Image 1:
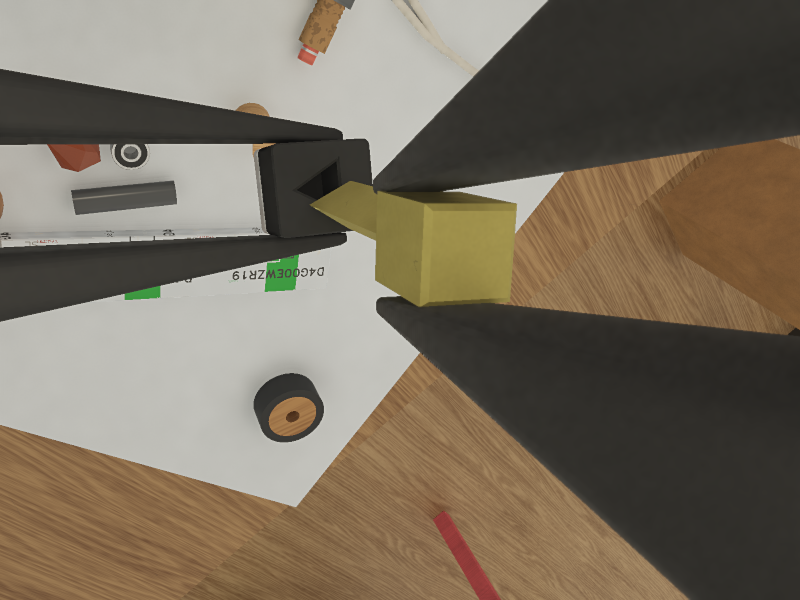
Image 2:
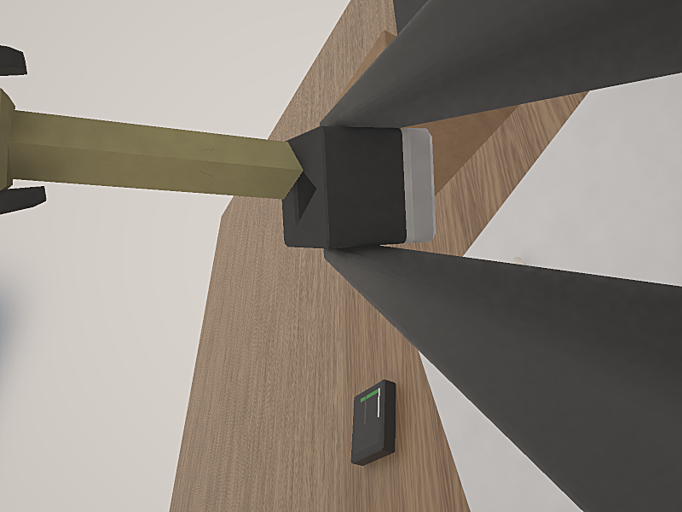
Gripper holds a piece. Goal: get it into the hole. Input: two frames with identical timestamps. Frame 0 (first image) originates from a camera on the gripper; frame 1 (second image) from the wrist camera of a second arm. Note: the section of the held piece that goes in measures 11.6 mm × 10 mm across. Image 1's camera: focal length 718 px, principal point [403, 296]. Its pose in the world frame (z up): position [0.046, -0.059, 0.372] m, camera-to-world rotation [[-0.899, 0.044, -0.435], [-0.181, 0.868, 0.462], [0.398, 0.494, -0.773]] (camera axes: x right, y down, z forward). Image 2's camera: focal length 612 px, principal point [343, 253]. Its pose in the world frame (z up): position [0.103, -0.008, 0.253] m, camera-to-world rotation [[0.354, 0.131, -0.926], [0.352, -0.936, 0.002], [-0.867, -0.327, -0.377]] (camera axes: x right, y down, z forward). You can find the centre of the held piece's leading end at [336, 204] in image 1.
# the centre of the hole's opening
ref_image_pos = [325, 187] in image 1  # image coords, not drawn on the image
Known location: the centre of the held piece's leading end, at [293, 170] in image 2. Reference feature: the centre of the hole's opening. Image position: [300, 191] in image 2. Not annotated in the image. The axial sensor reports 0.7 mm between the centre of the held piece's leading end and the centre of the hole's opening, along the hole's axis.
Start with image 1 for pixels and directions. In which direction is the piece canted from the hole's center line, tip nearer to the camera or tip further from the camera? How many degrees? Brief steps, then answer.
Tip at [336, 204]
50 mm back along its center line: [417, 235]
If it were straight, that would be at [417, 207]
The difference has a component of 0.3 px further from the camera
At about 5.2 px/mm, that's 0.3 / 5.2 = 0.1 mm
Its tail end leans asin(0.1 / 50) = 0° that way
Answer: 0°
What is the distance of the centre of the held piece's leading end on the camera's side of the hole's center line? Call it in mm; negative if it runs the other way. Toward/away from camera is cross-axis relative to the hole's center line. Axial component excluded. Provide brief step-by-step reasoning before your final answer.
Image 1: tip at [336, 204], hole at [325, 187]
Image 2: tip at [293, 170], hole at [300, 191]
Let g be the gap along the axis, d the offset away from image 1's camera, and s the offset downward in image 1
s ≈ 4.1 mm
In image 1 it looks 2.3 mm out along the axis: 0.27 g + 0.96 d - 0.04 s = 2.3
In image 2 it looks 1.4 mm out along the axis: 0.94 g + 0.35 d - 0.01 s = 1.4
Solving: g = 0.6 mm, d = 2.4 mm
Answer: -2.4
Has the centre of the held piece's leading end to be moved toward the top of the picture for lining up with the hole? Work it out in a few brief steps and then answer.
Tip at [336, 204], hole at [325, 187]
Gap along the axis ≈ 0.7 mm
Pushed straight in, it lands at [335, 204]
Its miss has a component of 17.1 px toward the bottom of the picture
Scale that way ≈ 4.2 px/mm
Offset = 17.1 / 4.2 = 4.1 mm
Answer: yes
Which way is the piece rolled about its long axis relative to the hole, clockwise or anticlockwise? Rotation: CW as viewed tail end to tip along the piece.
clockwise
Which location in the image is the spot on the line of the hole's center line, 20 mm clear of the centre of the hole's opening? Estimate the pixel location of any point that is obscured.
[351, 186]
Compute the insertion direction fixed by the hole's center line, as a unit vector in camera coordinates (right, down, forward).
[-0.37, -0.13, 0.92]
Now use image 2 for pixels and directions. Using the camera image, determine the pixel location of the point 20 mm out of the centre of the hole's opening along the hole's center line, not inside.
[198, 194]
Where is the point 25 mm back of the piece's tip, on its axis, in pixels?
[162, 158]
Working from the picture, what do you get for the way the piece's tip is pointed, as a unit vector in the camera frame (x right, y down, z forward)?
[0.91, 0.03, 0.42]
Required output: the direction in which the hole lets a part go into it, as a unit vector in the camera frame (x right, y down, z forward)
[0.91, -0.06, 0.41]
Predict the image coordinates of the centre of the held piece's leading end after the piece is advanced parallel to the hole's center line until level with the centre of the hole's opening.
[296, 170]
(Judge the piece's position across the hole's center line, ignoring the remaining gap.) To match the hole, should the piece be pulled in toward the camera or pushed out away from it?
Pulled in
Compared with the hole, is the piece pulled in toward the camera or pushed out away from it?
Pushed out
